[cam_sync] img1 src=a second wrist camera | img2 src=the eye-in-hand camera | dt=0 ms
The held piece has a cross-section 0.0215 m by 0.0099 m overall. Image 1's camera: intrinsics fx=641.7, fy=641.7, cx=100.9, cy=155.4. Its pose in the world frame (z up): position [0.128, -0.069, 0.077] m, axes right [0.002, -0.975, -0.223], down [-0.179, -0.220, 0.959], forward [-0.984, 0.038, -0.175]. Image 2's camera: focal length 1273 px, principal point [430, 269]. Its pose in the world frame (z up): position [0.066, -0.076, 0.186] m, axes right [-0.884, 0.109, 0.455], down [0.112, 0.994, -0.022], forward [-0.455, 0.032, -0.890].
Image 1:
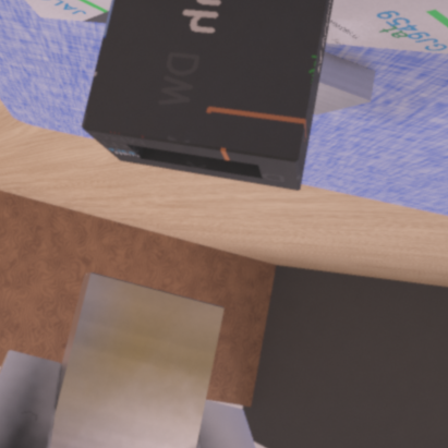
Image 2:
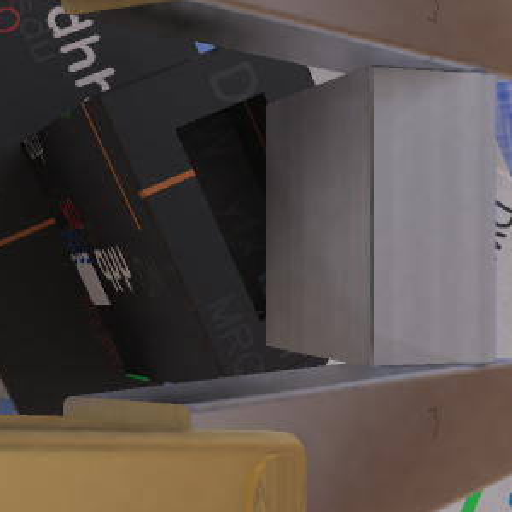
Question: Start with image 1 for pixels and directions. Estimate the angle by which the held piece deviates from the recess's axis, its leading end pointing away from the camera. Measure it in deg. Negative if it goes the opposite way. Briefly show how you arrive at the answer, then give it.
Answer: If it were straight, the held piece would be seen about 90° from end-on
It's seen about 87° from end-on
Its rear end leans 90 - 87 = 3° nearer to the camera, so its leading end points further from the camera
Final answer: 3
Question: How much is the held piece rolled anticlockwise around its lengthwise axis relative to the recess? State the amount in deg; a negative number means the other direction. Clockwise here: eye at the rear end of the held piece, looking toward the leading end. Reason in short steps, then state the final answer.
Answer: Across its leading end, its midline runs from [87, 272] to [215, 306]
Matched to the recess, that would run from [90, 274] to [217, 305]
So it's rolled about 24° clockwise
Final answer: -24
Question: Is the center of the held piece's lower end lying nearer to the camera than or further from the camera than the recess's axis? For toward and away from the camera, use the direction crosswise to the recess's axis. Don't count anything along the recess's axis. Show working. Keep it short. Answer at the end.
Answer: Image 1: leading end at [151, 289], recess at [195, 161]
Image 2: leading end at [318, 225], recess at [261, 206]
Let g be the gap along the axis, d the offset away from image 1's camera, and s the offset to the right in image 1
s ≈ -2.7 mm
In image 1 it looks 21.7 mm out along the axis: 0.98 g + 0.2 d = 21.7
In image 2 it looks 4.6 mm out along the axis: 0.34 g + 0.94 d = 4.6
Solving: g = 22.8 mm, d = -3.4 mm
Final answer: nearer
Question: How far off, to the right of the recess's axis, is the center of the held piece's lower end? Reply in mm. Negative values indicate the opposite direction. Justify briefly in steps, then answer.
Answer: Leading end at [151, 289], recess at [195, 161]
Gap along the axis ≈ 22.8 mm
Pushed straight in, it lands at [180, 154]
Its miss has a component of 16.0 px to the left
Scale that way ≈ 5.93 px/mm
Offset = 16.0 / 5.93 = 2.7 mm
Final answer: -2.7
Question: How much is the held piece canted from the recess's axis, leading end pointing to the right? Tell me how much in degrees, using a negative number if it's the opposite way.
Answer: 1
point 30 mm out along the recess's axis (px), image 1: [158, 337]
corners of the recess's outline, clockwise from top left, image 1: [126, 144], [258, 164], [262, 178], [141, 158]
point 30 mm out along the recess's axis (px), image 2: [378, 183]
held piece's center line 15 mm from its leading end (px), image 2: [379, 221]
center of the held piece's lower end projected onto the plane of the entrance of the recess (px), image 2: [237, 237]
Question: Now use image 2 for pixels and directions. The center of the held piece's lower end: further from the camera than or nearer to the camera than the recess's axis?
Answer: nearer
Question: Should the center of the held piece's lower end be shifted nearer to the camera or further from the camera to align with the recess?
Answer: further
